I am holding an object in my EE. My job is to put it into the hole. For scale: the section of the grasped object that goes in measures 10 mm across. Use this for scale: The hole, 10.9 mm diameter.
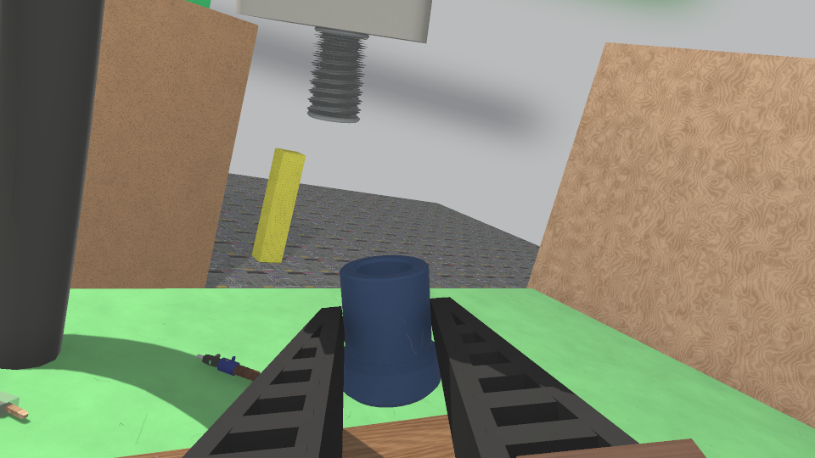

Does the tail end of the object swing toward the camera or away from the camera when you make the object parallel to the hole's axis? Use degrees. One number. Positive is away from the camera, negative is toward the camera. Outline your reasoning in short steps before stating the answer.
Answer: If it were straight, the object would be seen about 90° from end-on
It's seen about 82° from end-on
Its tail end leans 90 - 82 = 8° toward the camera, so its leading end points away from the camera
Final answer: 8

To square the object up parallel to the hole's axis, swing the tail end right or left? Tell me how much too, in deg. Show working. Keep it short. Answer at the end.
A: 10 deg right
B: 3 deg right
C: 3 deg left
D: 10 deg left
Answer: Leading end at [333, 118]
10 mm back along its center line: [339, 62]
If it were straight, that would be at [329, 61]
The difference has a component of 10.0 px right
At about 5.6 px/mm, that's 10.0 / 5.6 = 1.8 mm
Its tail end leans asin(1.8 / 10) = 10° that way, so its leading end points left
Final answer: D

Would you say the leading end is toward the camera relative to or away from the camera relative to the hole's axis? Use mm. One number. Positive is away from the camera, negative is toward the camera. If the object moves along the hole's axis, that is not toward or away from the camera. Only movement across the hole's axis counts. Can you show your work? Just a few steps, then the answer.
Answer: Leading end at [333, 118], hole at [384, 266]
Gap along the axis ≈ 28.3 mm
Pushed straight in, it lands at [344, 266]
Its miss has a component of 2.6 px away from the camera
Scale that way ≈ 1.39 px/mm
Offset = 2.6 / 1.39 = 1.9 mm
Final answer: 1.9

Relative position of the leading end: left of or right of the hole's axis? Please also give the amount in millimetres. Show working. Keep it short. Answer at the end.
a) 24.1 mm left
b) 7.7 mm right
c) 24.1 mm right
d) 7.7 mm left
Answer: Leading end at [333, 118], hole at [384, 266]
Gap along the axis ≈ 28.3 mm
Pushed straight in, it lands at [344, 266]
Its miss has a component of 40.0 px left
Scale that way ≈ 5.18 px/mm
Offset = 40.0 / 5.18 = 7.7 mm
Final answer: d
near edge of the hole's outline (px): [385, 274]
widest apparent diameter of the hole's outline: 57 px
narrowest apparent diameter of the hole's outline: 15 px
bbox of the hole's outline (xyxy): [355, 258, 412, 274]
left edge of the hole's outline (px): [355, 268]
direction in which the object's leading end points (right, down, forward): [-0.14, 0.94, 0.31]
